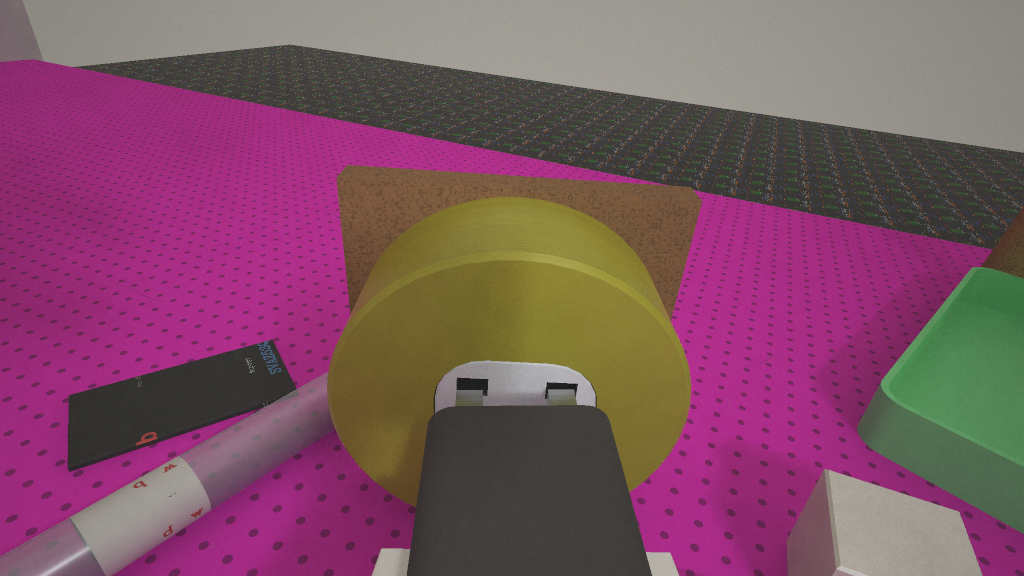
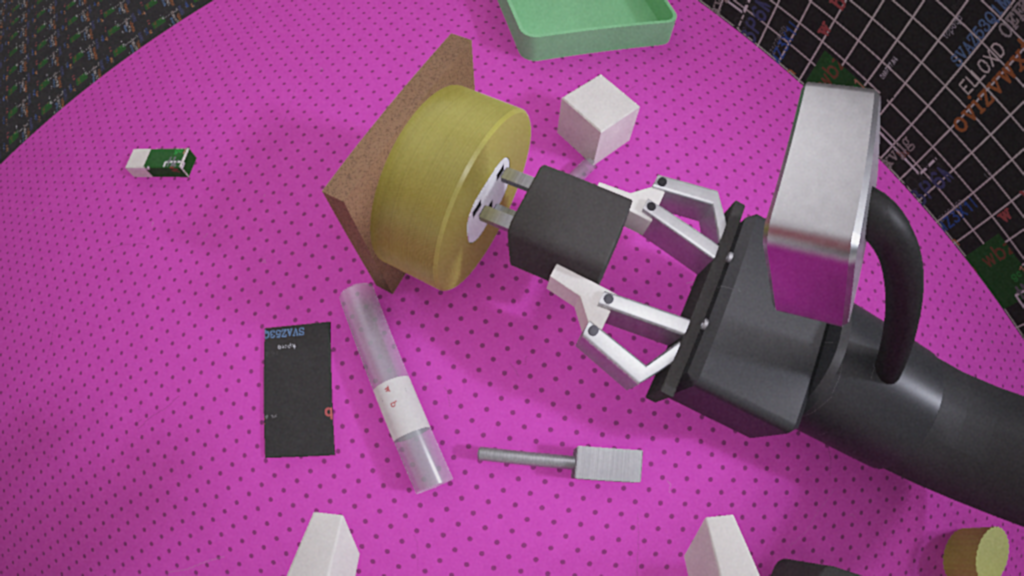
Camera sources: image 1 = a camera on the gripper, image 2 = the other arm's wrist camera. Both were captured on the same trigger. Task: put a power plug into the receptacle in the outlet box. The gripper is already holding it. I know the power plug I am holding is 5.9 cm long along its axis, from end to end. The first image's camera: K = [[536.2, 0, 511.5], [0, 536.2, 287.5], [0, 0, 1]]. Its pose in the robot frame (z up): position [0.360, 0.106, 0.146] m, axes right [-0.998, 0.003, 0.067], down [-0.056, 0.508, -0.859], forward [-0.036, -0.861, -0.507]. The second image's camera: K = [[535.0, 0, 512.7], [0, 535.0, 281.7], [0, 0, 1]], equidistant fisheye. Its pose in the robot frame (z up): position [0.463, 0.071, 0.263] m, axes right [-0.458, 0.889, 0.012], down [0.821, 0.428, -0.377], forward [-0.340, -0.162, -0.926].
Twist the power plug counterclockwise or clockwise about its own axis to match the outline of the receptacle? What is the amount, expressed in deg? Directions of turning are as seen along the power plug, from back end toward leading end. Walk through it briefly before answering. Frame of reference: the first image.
Across its leading end, its midline runs from (457, 424) to (570, 423)
Matched to the receptacle, that would run from (457, 422) to (569, 425)
So it's rolled about 3° counterclockwise
Answer: Clockwise, 3°
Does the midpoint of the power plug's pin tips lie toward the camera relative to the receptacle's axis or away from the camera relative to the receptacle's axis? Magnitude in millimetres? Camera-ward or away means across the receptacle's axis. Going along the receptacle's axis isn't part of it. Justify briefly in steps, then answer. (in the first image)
The first image: leading end at (514, 423), receptacle at (514, 417)
The second image: leading end at (493, 202), receptacle at (489, 201)
Let g be the gap along the axis, d the offset away from the first image's camera, and s the offset to the right in the first image
s ≈ 0.0 mm
In the first image it looks 1.6 mm out along the axis: 0.7 g + 0.72 d = 1.6
In the second image it looks 2.3 mm out along the axis: 0.96 g + 0.24 d + 0.1 s = 2.3
Solving: g = 2.4 mm, d = -0.1 mm
Answer: Toward, 0.1 mm
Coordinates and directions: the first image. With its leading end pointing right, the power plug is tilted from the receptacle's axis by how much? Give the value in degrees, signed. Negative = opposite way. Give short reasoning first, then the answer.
Leading end at (514, 423)
30 mm back along its center line: (520, 529)
If it were straight, that would be at (514, 531)
The difference has a component of 5.2 px right
At about 4.92 px/mm, that's 5.2 / 4.92 = 1.1 mm
Its back end leans asin(1.1 / 30) = 2° that way, so its leading end points left
Answer: -2
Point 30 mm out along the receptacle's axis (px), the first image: (514, 521)
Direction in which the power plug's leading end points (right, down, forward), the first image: [-0.04, -0.49, 0.87]
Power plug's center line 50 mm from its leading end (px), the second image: (593, 243)
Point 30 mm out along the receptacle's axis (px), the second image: (547, 227)
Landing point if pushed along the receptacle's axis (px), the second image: (489, 200)
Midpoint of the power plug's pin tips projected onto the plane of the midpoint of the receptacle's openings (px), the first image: (514, 417)
